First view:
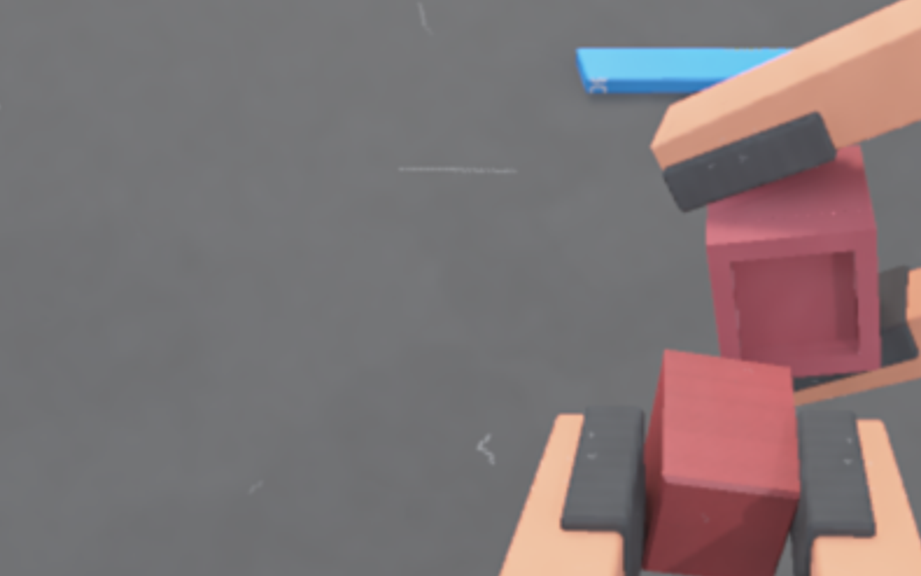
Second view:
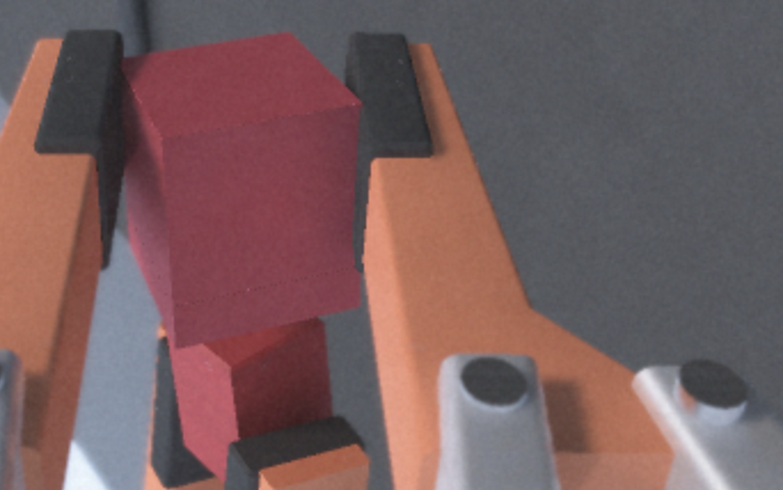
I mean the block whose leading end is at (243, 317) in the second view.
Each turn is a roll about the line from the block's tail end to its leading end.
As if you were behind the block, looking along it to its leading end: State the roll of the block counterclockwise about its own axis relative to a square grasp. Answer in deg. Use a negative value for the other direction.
-10
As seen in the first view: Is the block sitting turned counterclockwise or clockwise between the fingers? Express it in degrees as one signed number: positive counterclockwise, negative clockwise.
-10
